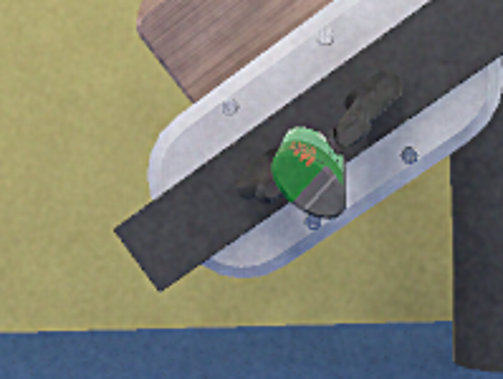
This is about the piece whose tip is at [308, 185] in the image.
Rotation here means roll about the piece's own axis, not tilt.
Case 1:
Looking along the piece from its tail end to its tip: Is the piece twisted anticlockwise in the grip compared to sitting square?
No
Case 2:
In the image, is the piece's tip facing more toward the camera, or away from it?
Toward
